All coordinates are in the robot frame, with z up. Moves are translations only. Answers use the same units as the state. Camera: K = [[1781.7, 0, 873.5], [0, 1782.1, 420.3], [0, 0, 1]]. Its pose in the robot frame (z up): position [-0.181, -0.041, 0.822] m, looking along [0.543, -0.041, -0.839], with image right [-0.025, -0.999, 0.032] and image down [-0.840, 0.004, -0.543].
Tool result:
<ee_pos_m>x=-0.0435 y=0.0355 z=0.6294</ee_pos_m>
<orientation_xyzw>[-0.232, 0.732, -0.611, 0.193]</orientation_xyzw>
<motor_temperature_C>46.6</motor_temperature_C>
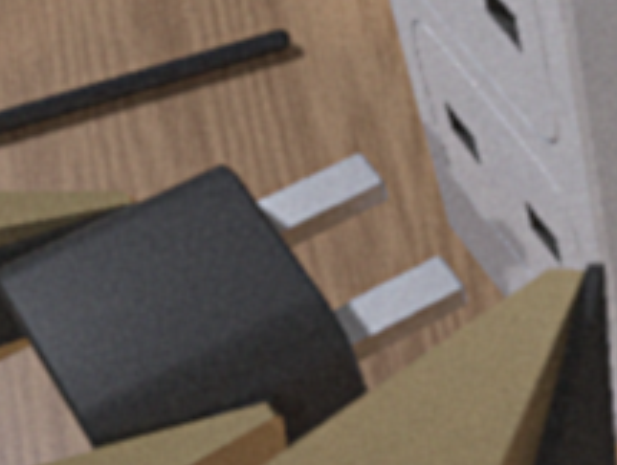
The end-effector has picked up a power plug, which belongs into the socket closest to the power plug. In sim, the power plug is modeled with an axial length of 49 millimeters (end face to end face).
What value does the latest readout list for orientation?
[-0.232, 0.732, -0.611, 0.193]
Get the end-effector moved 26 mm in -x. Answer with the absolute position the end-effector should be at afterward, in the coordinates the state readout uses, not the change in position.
x=-0.0695 y=0.0355 z=0.6294
